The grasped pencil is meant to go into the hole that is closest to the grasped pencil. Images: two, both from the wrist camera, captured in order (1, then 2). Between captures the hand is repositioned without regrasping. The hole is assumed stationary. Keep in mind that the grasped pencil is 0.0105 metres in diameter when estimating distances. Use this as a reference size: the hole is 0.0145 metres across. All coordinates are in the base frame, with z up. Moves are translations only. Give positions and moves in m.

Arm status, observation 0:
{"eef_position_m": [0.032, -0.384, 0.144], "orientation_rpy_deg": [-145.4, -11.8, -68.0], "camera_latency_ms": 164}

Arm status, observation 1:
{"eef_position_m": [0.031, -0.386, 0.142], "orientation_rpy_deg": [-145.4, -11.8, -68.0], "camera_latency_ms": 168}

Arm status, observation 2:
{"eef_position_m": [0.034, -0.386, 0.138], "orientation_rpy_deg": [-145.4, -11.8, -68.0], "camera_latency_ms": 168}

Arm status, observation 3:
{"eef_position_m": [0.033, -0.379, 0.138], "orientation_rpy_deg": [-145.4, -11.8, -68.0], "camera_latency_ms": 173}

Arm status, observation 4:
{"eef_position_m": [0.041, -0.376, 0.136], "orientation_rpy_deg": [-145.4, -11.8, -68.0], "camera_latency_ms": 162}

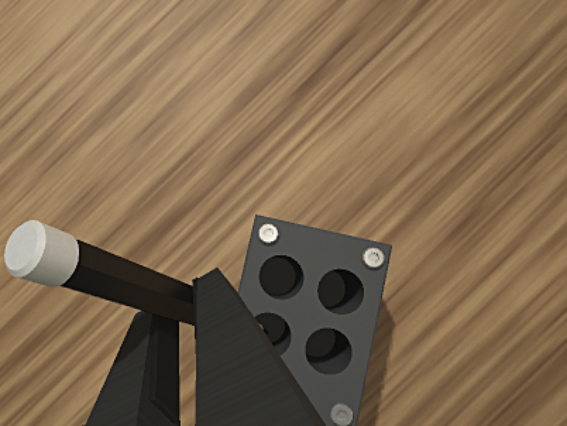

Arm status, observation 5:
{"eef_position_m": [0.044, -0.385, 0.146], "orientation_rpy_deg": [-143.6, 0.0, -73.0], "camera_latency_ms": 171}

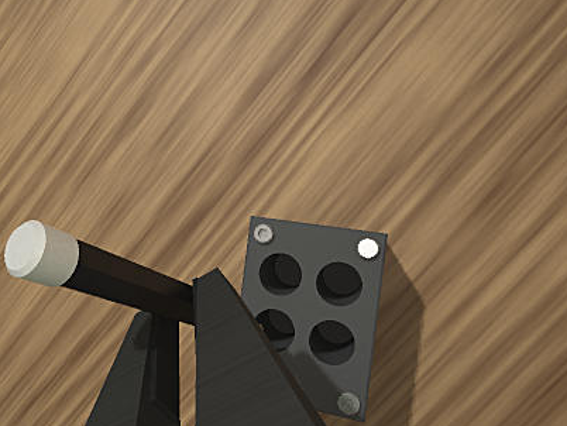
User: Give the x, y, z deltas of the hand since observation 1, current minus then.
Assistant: [0.013, 0.001, 0.004]

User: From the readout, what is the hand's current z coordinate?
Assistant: 0.146 m
